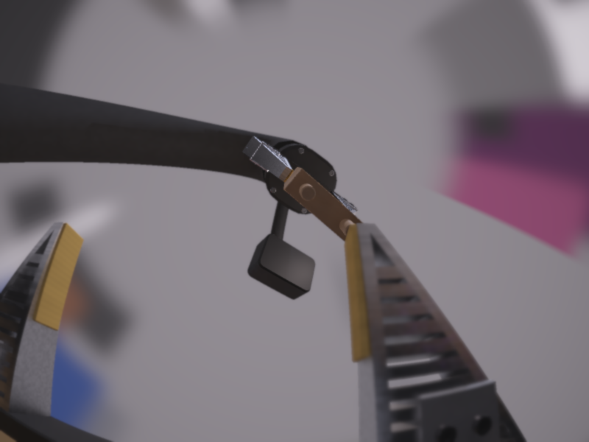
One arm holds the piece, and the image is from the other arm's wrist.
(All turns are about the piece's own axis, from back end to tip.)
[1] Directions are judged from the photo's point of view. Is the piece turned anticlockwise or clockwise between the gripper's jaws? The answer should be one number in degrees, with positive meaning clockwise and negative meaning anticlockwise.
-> 6

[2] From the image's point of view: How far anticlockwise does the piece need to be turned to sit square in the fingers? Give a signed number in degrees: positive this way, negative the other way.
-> 6
